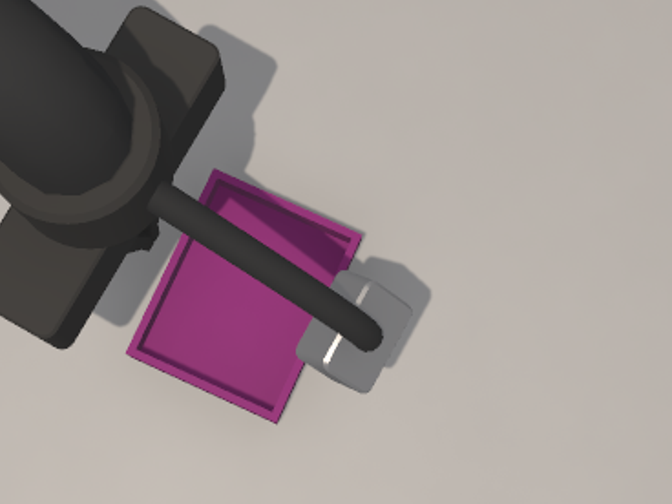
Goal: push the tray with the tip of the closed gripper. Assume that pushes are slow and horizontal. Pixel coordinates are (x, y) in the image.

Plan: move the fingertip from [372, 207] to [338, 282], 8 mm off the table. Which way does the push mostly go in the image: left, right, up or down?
down

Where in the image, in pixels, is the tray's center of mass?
[245, 297]

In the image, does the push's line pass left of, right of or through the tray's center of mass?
Right of it

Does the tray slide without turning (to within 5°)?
No.
